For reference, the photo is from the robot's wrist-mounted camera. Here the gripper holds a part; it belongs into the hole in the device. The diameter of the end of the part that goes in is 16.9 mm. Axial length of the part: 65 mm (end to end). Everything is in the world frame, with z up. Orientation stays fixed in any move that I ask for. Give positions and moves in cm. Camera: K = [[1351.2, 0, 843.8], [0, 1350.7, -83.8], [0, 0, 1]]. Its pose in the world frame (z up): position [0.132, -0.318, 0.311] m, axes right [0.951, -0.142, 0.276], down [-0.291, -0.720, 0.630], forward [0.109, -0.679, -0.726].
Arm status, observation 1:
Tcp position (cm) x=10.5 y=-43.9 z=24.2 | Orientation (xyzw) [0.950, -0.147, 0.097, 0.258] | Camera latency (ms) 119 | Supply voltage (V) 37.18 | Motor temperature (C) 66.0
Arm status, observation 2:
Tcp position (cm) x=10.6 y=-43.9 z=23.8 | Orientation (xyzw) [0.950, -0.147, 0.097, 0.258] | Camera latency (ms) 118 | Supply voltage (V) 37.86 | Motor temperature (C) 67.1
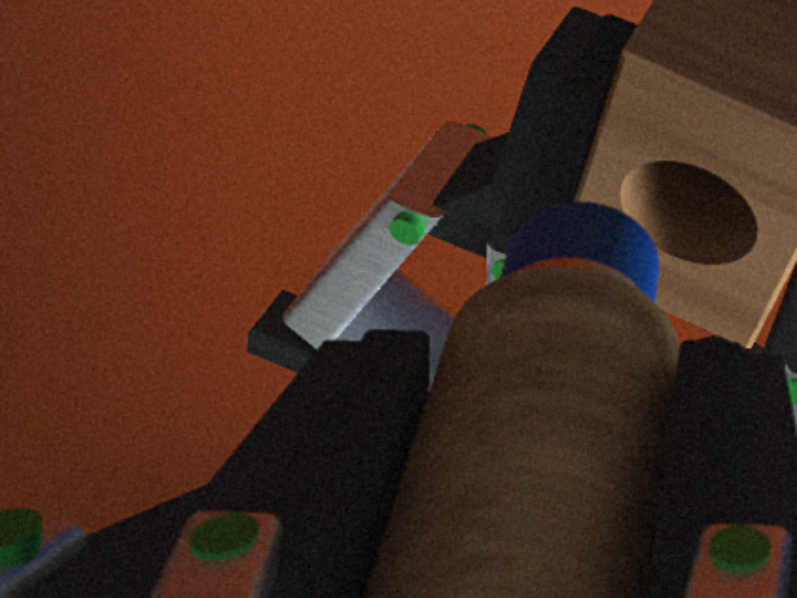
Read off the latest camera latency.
118 ms

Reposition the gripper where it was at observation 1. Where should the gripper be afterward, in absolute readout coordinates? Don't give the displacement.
x=10.5 y=-43.9 z=24.2
